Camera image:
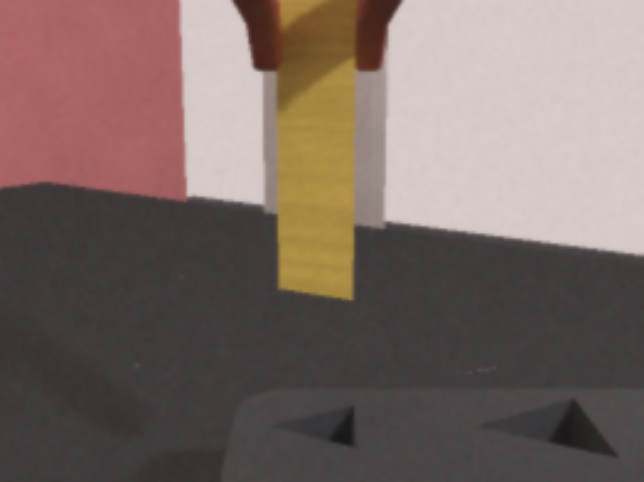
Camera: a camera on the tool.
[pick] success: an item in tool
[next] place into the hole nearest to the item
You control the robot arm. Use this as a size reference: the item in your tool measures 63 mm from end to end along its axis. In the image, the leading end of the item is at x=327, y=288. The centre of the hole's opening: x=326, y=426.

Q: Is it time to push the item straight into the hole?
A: Yes. It's lined up and straight, so slide it straight in.
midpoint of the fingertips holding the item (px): x=317, y=51
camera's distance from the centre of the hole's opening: 17.9 cm
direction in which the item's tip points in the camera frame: [0.00, 0.98, 0.22]
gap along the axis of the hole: 29.9 mm
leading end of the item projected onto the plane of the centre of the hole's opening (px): x=326, y=426
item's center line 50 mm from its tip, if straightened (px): x=327, y=31
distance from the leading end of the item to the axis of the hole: 0.0 mm
